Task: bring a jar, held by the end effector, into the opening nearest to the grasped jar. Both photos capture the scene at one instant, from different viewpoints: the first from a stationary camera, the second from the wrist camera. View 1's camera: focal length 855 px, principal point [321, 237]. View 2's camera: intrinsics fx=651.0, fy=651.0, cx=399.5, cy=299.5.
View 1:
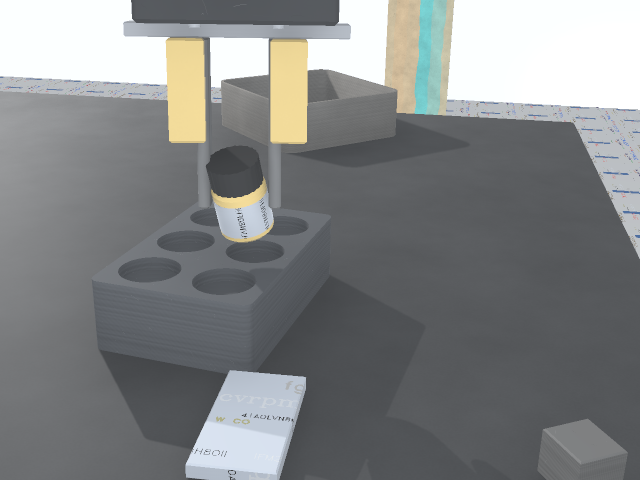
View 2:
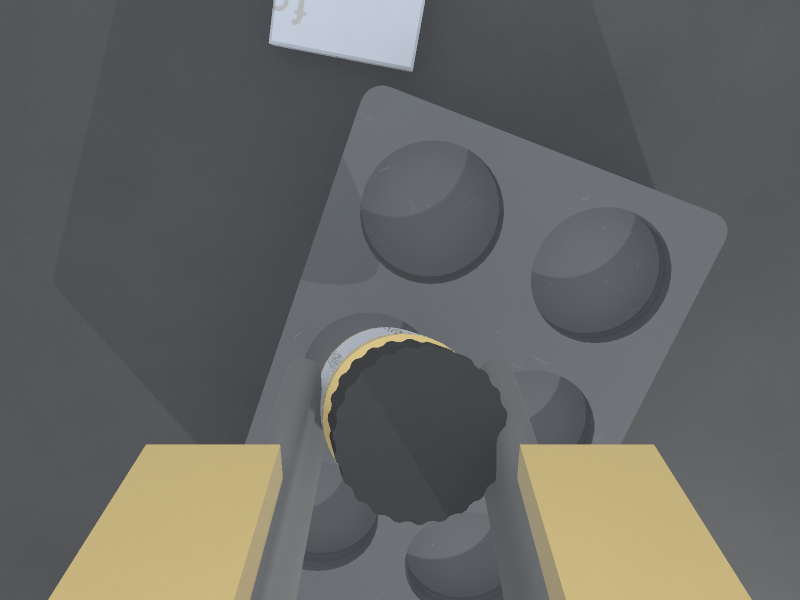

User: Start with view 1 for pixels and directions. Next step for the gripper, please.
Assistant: Swing the jar's back end 10 degrees right and 15 degrees away from the camera, pivoting on its leading end. Shift the jar 3.1 mm right and 1.7 mm away from the camera. Then push it straight in.
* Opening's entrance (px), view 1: [255, 251]
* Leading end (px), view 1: [248, 228]
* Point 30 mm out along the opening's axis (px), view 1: [254, 190]
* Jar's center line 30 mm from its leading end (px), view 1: [235, 174]
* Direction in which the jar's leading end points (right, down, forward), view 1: [0.13, 0.79, 0.60]
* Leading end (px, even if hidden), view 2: [383, 392]
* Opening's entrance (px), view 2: [369, 376]
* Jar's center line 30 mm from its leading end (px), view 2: [412, 423]
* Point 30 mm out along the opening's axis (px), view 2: [361, 448]
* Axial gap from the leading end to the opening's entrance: 11.9 mm
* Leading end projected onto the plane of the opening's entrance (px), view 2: [384, 368]
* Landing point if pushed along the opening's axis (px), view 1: [248, 252]
